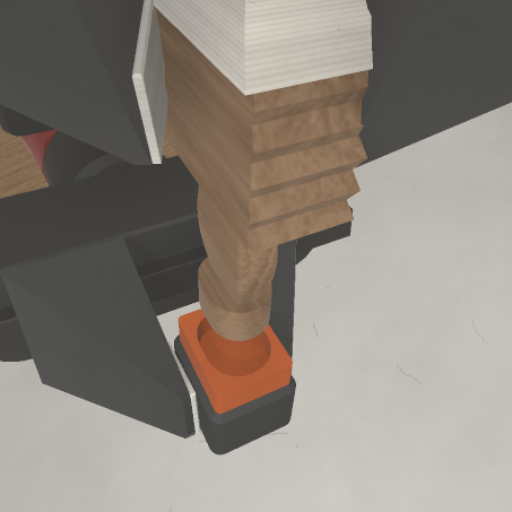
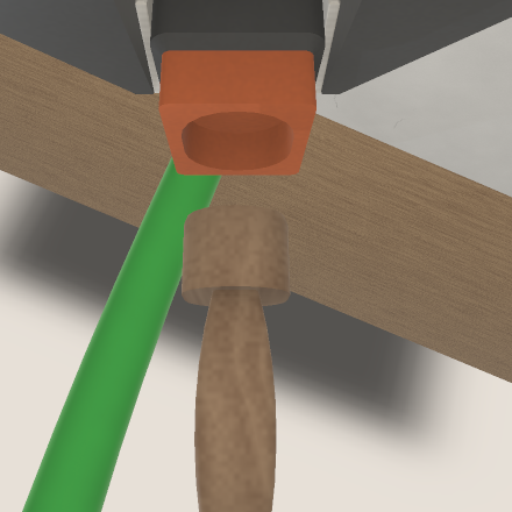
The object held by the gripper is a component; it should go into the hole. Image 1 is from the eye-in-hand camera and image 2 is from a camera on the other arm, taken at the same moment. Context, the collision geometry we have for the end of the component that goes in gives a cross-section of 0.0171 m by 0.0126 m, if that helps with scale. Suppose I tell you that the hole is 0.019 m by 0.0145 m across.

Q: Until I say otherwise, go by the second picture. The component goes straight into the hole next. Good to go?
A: Yes. It's lined up and straight, so slide it straight in.
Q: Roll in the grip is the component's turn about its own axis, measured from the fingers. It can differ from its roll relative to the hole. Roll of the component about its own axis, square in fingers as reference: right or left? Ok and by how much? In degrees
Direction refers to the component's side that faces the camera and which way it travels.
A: 27 deg left
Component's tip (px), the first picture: [234, 309]
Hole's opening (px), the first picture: [233, 340]
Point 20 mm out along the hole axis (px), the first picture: [234, 278]
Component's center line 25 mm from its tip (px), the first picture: [235, 218]
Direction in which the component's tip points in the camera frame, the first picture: [-0.03, 0.75, 0.66]
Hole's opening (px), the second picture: [237, 144]
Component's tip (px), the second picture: [235, 224]
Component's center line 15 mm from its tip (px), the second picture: [235, 349]
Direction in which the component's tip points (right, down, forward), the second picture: [0.00, -0.93, 0.37]
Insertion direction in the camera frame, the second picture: [0.00, -0.93, 0.37]
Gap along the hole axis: 11 mm
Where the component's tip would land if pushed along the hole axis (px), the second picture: [236, 145]
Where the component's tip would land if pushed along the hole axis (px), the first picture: [233, 341]
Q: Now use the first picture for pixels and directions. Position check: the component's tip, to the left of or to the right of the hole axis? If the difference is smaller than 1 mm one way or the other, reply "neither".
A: neither
